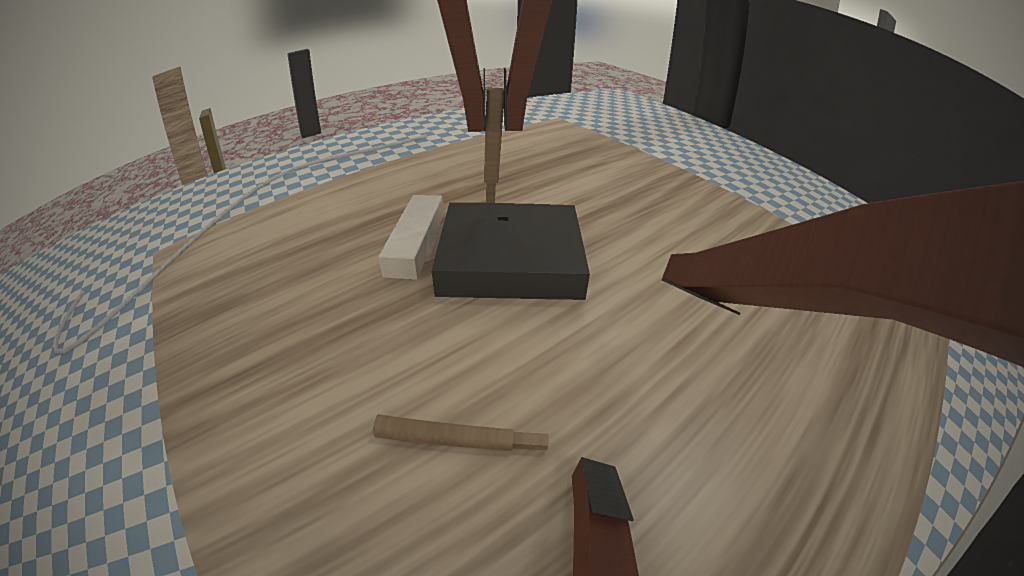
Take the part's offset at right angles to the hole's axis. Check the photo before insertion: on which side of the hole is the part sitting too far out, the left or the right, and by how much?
The left, 7.4 mm
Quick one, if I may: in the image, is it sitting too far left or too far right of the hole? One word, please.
left
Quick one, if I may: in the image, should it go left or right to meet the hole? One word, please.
right
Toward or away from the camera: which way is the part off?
Away from the camera
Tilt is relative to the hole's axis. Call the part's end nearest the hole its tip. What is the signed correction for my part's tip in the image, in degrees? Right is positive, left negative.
2°
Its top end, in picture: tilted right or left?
right
